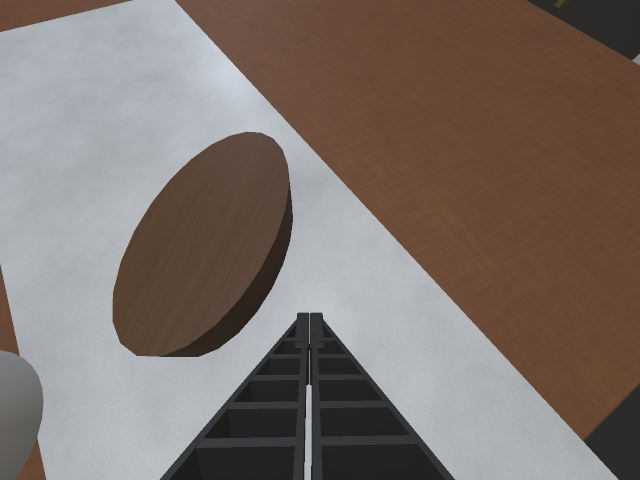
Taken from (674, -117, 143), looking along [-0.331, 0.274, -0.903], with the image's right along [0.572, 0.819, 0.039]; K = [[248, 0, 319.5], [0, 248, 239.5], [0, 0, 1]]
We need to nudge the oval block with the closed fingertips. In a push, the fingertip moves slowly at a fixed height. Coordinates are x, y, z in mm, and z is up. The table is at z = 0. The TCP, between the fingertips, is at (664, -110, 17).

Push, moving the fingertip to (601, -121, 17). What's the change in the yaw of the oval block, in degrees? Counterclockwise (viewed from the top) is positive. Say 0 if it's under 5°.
0

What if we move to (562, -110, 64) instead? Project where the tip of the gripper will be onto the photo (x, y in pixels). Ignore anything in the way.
(181, 119)

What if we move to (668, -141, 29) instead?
(249, 382)

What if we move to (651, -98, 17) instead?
(315, 293)

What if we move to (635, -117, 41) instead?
(257, 273)
